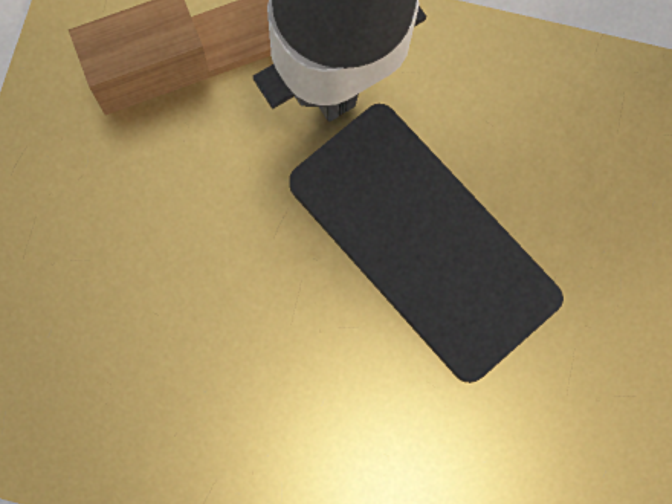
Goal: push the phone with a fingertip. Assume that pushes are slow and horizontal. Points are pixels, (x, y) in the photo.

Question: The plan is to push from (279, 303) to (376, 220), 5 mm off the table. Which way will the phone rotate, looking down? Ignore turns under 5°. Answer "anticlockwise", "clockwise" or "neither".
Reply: clockwise
